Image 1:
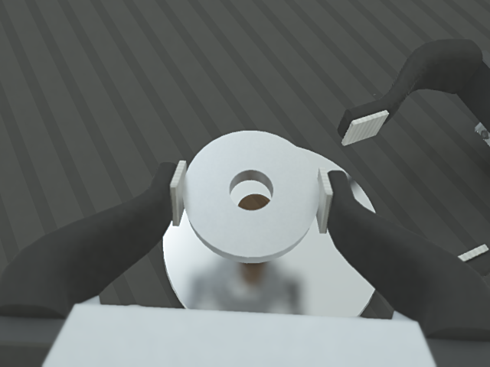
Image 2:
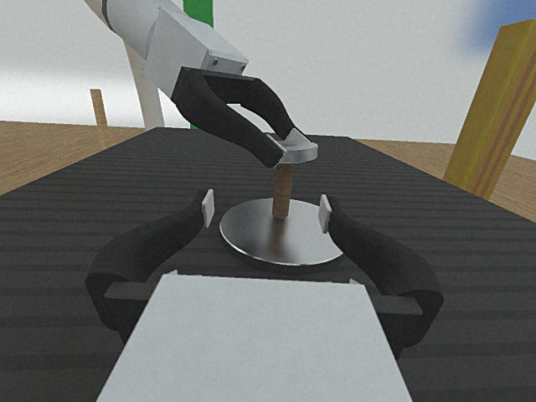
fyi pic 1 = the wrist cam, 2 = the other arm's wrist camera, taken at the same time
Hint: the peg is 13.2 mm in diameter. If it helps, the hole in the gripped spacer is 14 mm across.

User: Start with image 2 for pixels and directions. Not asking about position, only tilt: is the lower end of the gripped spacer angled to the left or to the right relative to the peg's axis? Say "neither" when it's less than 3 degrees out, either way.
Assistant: right
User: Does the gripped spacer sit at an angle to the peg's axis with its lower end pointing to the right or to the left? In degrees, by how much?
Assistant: right, 5 degrees
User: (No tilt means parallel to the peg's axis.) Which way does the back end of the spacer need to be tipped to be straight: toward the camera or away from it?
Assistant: The back end needs to be tipped toward the camera.
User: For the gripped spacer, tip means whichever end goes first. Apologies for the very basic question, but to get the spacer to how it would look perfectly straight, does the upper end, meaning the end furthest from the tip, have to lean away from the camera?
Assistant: No
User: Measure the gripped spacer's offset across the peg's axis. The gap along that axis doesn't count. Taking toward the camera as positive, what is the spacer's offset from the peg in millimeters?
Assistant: -1.8 mm
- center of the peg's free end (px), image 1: [256, 207]
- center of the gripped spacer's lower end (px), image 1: [250, 199]
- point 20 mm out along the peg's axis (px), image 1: [258, 179]
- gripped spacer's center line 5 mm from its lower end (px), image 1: [250, 193]
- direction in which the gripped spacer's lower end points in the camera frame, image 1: [-0.01, 0.40, 0.92]
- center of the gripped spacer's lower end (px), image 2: [287, 156]
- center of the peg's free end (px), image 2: [284, 165]
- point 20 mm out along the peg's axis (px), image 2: [287, 137]
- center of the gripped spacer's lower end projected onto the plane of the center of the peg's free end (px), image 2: [286, 164]
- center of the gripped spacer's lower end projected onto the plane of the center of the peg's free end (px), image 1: [250, 207]
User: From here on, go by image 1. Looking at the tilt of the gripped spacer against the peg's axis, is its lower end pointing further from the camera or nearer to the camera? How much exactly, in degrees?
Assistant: further, 6 degrees
